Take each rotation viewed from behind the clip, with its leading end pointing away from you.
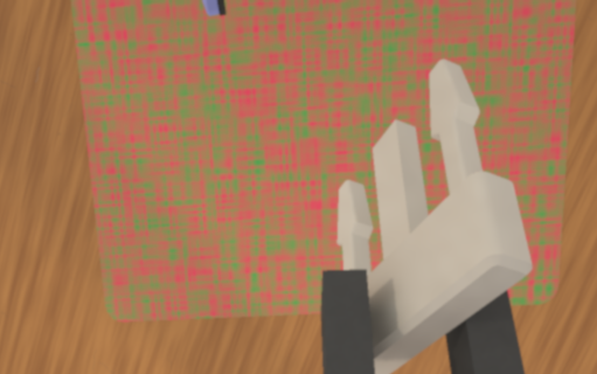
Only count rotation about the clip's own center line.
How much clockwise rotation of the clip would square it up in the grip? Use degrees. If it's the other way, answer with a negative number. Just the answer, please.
-27
